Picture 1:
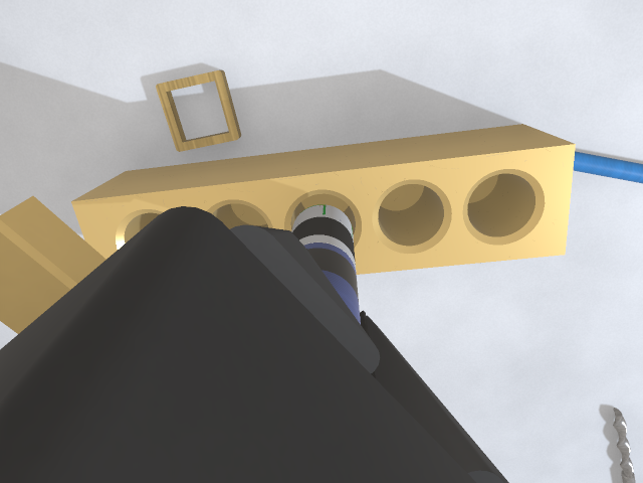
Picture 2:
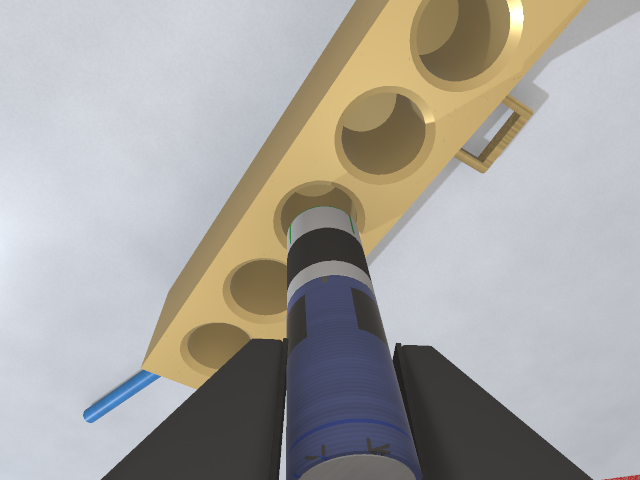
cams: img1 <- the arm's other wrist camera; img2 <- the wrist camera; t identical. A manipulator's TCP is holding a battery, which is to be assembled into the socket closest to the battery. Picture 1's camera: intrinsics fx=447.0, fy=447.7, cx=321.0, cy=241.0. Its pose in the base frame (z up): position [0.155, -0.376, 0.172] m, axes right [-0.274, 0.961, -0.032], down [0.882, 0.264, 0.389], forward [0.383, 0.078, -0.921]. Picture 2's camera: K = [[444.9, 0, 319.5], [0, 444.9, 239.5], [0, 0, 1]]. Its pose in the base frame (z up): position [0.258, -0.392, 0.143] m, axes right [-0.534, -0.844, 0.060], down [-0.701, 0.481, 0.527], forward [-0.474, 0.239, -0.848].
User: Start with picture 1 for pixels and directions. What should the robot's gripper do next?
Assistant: It's lined up and straight, so slide it straight in.
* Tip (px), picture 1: (322, 232)
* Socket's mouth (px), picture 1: (323, 227)
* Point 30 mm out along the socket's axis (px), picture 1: (319, 269)
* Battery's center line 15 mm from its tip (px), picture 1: (320, 253)
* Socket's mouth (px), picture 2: (319, 222)
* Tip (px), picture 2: (322, 236)
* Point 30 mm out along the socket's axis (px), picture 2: (327, 293)
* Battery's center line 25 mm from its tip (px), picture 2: (330, 299)
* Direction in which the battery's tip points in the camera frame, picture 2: [-0.06, -0.53, 0.85]
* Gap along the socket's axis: 6.4 mm
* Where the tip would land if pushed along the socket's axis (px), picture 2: (321, 224)
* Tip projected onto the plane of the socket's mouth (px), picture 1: (323, 225)
